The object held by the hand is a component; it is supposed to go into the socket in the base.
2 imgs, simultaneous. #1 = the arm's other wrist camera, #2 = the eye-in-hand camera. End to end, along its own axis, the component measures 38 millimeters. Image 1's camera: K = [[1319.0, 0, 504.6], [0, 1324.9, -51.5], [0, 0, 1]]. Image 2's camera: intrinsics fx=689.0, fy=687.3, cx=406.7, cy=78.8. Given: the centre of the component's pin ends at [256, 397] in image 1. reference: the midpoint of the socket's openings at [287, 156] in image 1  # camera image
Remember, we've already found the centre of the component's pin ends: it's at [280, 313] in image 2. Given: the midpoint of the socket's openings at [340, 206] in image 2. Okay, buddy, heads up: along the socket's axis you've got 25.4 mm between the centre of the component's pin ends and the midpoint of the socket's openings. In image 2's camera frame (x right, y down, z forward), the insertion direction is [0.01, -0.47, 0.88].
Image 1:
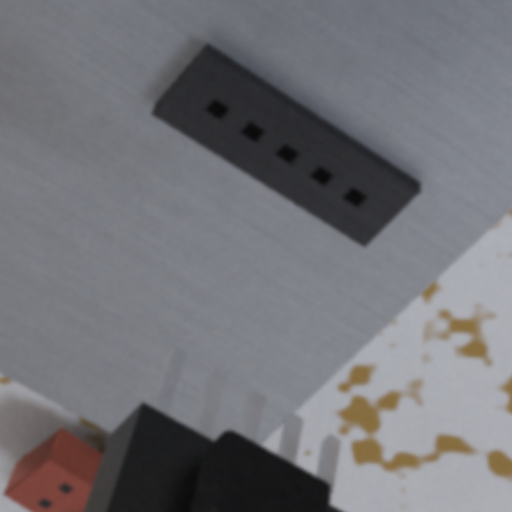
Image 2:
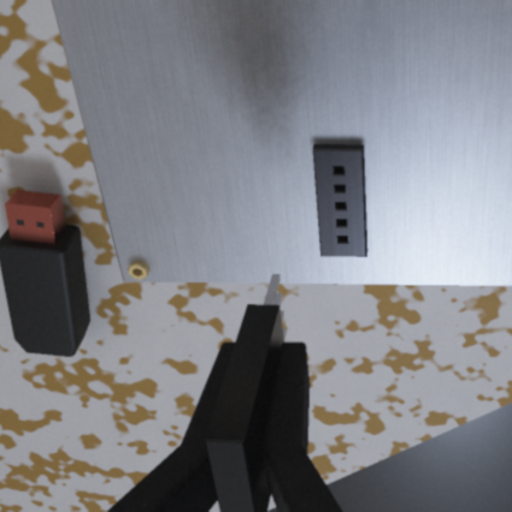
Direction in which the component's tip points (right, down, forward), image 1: [0.02, -0.49, 0.87]
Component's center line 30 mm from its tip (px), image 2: [245, 448]
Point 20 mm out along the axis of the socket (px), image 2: [331, 266]
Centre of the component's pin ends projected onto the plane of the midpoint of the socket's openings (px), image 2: [299, 232]
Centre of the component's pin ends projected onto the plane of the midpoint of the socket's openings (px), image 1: [291, 240]
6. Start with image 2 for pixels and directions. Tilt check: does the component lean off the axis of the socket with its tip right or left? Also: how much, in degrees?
Right, 1°
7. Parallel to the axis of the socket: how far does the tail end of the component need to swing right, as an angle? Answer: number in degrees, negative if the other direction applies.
1
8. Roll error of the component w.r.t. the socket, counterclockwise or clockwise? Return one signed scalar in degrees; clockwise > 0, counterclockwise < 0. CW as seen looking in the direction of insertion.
0
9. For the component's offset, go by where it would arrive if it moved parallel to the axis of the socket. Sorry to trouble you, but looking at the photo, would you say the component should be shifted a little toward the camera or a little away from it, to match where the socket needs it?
toward
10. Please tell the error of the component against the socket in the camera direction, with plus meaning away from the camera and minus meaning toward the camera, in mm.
+10 mm
